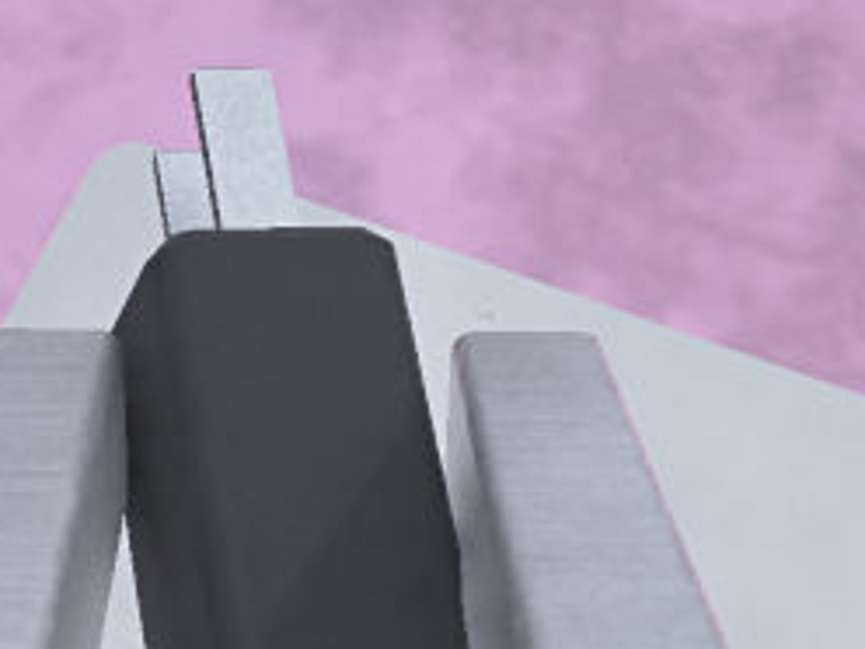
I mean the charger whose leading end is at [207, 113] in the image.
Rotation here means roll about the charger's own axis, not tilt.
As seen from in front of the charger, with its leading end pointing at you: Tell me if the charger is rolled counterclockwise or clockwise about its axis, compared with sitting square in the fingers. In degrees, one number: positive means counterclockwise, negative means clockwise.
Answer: 17
